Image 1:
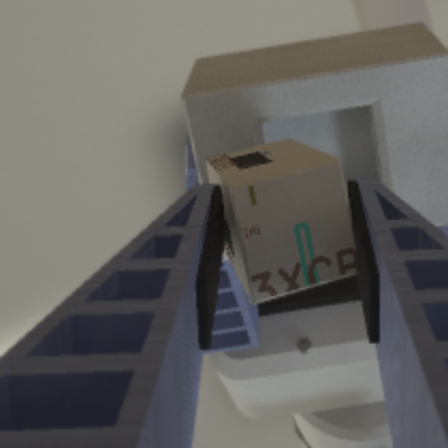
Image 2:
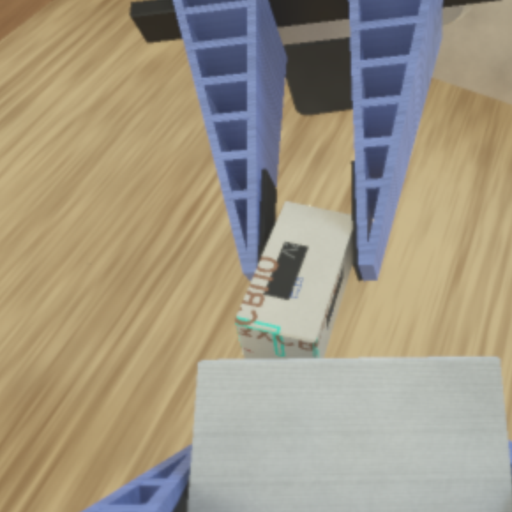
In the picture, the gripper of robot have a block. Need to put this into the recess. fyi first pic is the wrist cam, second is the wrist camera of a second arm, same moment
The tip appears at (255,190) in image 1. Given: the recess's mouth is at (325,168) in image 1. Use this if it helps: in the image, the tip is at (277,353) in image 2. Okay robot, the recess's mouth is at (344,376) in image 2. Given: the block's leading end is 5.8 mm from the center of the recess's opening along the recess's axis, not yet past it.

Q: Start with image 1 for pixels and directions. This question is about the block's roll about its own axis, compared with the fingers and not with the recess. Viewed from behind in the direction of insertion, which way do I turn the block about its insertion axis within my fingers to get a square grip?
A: Clockwise

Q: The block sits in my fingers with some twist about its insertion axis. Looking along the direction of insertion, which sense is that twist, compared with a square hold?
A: Counterclockwise

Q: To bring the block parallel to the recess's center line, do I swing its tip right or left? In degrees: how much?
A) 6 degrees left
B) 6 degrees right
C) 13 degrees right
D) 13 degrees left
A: C

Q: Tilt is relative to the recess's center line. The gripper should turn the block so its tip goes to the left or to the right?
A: So the tip goes to the right.

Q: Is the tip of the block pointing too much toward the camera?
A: No

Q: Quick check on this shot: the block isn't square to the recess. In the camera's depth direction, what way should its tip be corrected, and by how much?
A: Toward the camera, 17°

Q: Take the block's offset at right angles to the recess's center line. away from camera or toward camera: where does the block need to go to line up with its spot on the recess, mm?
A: toward camera, 2 mm

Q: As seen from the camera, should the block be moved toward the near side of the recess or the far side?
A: near
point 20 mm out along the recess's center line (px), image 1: (332,214)
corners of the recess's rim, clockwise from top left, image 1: (260,126), (372,107), (387,209), (279,227)
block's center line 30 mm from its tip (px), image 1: (286,220)
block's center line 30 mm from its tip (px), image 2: (313,254)
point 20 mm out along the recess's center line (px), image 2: (343,293)
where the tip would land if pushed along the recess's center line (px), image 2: (276,378)
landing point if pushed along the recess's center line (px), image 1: (256,178)

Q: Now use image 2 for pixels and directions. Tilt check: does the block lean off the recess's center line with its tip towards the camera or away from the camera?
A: towards

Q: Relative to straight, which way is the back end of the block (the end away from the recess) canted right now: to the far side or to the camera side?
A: Far side
